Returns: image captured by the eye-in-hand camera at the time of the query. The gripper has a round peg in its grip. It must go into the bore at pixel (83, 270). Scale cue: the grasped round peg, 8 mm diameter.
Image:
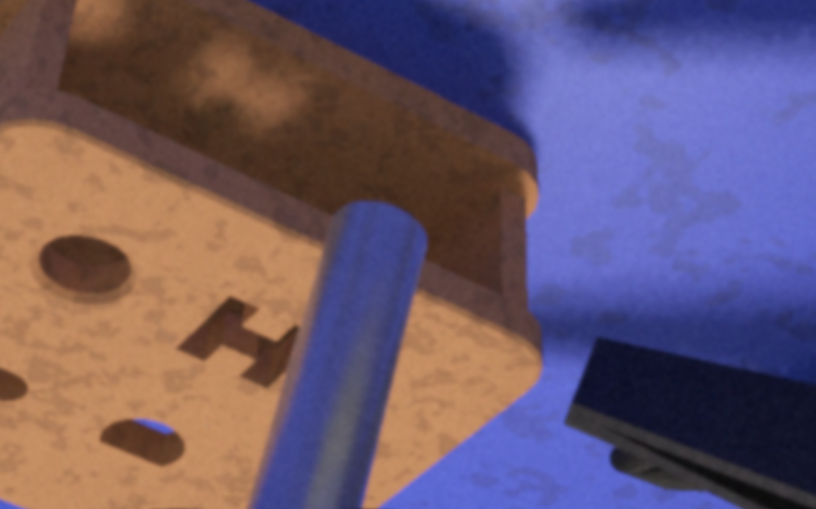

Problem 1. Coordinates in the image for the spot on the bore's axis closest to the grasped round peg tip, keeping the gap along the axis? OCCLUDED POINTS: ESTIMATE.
(72, 324)

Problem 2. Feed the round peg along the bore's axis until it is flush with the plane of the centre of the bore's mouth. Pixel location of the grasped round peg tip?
(381, 179)

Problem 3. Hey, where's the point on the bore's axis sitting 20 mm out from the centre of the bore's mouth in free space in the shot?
(45, 462)

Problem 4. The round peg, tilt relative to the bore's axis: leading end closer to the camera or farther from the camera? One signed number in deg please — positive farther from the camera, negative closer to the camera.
-1

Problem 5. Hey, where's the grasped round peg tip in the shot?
(378, 234)

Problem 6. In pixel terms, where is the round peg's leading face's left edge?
(330, 222)

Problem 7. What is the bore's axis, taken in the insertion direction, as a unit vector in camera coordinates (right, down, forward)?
[0.08, -0.67, 0.74]

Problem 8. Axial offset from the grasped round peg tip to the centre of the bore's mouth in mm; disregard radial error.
6.0 mm

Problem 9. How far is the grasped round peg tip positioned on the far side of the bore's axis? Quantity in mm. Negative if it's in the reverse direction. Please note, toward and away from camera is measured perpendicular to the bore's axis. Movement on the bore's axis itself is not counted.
-17.4

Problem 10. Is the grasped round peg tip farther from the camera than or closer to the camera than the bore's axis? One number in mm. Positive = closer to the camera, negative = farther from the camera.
17.4

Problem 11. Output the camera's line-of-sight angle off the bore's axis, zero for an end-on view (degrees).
52 deg

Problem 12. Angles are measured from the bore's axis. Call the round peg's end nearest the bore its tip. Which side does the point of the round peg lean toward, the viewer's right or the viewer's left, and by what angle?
The viewer's right, 9°

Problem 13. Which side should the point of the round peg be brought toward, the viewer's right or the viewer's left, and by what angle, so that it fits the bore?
The viewer's left, 9°
